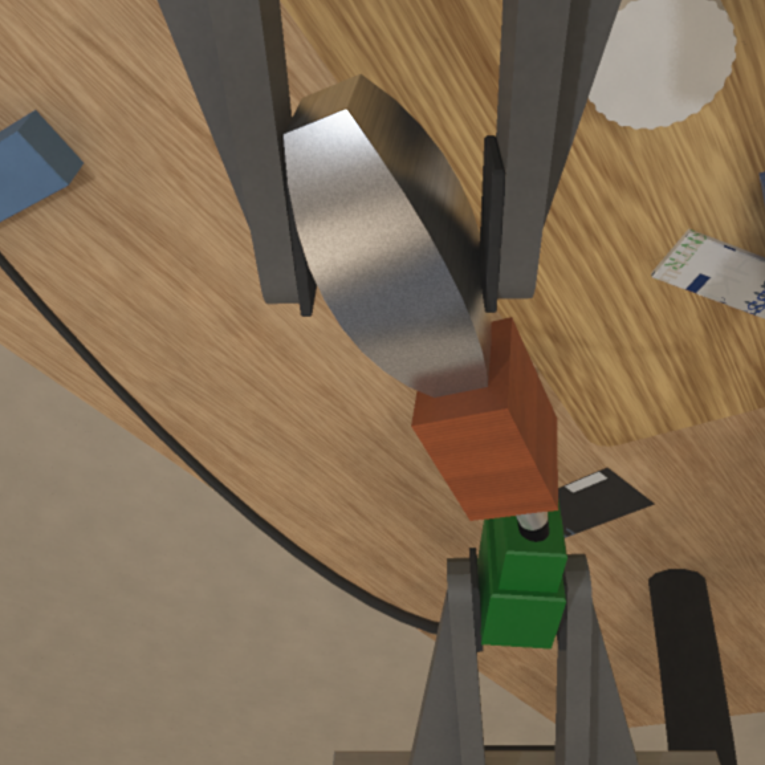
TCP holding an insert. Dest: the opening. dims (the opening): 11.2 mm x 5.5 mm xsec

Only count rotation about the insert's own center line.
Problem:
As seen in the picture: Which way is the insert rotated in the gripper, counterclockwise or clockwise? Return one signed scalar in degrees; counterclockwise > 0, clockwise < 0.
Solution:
-8
